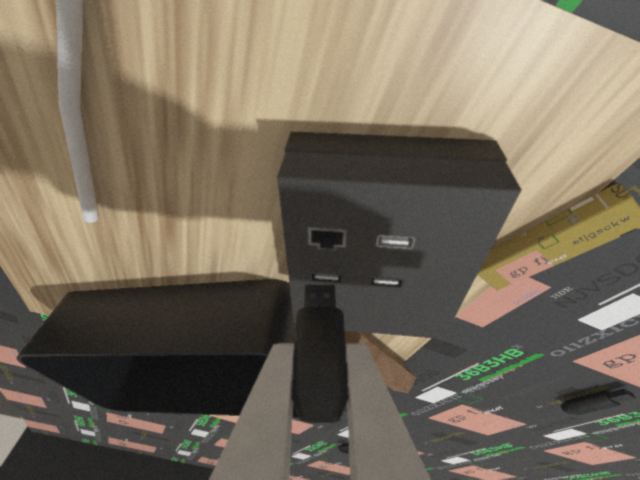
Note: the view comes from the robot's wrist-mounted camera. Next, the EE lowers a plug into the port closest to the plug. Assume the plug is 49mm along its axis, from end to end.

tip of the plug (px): (319, 287)
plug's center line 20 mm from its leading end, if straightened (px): (314, 332)
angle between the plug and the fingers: 0°
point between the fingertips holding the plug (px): (320, 348)
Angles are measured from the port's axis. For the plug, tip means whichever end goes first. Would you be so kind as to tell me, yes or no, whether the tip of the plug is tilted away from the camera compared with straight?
Yes
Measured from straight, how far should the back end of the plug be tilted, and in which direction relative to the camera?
2°, away from the camera
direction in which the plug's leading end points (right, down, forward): [0.00, -0.69, 0.73]
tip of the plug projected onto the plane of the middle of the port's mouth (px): (321, 272)
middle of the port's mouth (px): (326, 277)
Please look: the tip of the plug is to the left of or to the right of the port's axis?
left
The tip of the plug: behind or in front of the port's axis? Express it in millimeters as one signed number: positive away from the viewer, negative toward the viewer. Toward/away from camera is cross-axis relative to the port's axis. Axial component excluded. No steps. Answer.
-3
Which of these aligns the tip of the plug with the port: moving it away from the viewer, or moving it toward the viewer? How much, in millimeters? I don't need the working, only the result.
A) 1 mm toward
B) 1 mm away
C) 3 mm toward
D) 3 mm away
D
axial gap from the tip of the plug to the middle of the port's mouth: 8 mm
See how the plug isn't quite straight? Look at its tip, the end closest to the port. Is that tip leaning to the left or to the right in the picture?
Left
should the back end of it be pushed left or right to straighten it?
left
